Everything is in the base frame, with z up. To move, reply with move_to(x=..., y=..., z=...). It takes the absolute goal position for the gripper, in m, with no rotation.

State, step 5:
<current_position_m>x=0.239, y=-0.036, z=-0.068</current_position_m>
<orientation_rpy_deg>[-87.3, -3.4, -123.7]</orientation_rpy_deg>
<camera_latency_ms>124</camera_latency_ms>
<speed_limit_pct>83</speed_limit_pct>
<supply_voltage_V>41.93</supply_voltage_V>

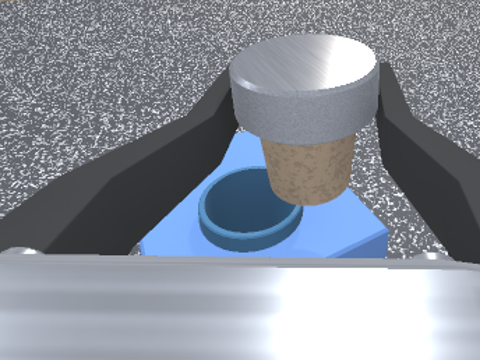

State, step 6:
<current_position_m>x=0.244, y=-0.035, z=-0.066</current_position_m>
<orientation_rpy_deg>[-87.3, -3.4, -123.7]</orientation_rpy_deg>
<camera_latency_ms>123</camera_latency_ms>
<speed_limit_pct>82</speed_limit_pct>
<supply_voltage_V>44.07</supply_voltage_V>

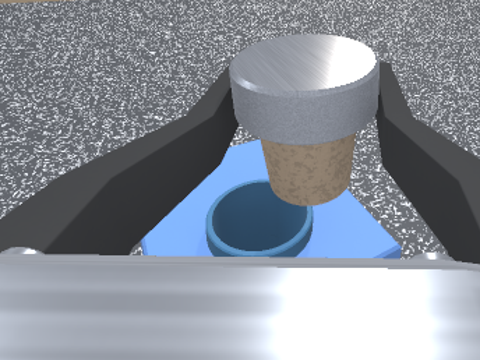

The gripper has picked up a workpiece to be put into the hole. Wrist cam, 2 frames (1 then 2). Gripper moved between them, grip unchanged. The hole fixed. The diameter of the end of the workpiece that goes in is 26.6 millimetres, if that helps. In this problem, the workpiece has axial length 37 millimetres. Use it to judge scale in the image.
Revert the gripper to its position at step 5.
move_to(x=0.239, y=-0.036, z=-0.068)
